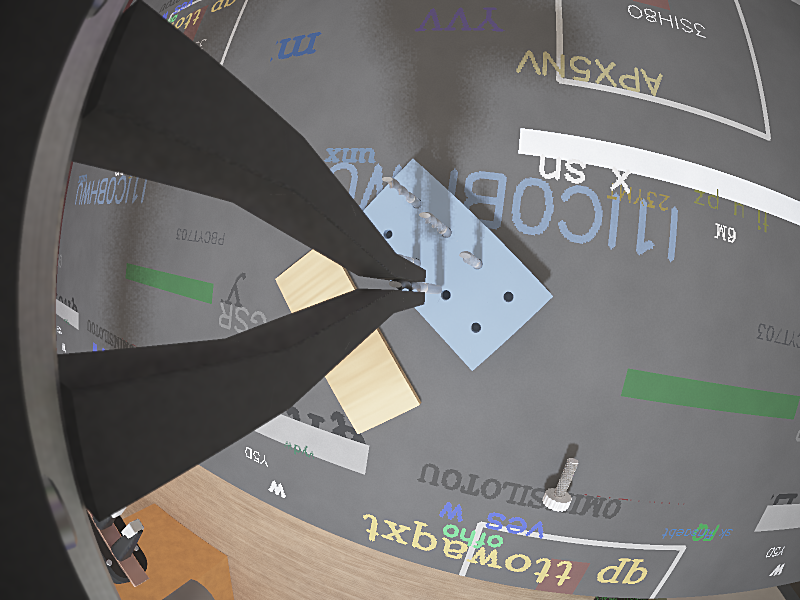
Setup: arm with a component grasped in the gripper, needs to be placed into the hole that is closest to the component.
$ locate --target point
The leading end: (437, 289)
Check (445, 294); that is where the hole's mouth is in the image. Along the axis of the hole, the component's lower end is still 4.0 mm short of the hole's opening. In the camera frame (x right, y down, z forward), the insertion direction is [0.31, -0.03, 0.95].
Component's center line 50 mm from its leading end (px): (397, 284)
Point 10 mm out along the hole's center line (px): (441, 295)
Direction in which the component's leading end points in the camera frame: [0.33, 0.00, 0.94]
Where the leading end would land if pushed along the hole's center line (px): (439, 289)
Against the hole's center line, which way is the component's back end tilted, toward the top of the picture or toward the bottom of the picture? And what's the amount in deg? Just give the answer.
Up, 2°
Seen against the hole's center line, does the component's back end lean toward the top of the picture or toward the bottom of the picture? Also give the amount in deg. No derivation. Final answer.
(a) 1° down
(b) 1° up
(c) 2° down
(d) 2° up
d
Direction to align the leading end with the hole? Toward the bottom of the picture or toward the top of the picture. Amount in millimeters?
Down, 2.3 mm
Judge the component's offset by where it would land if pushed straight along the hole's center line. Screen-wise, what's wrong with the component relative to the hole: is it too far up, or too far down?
It's too far up on the screen.
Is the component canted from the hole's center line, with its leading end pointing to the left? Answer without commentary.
No
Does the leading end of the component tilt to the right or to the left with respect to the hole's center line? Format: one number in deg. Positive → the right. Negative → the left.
2
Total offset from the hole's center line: 3.5 mm
